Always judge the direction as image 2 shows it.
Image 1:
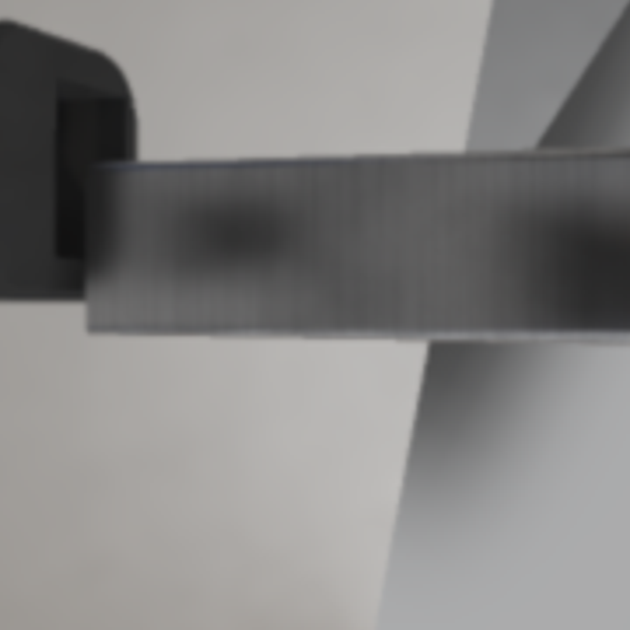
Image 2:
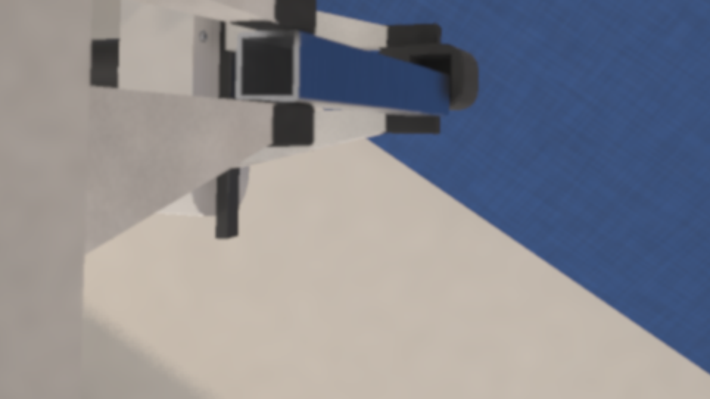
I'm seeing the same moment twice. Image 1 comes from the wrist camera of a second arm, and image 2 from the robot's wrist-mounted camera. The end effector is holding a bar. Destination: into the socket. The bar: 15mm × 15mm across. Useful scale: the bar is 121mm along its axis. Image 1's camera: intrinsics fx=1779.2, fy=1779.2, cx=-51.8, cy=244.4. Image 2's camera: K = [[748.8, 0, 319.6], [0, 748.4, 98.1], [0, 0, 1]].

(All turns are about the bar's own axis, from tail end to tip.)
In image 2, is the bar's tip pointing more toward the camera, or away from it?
Away
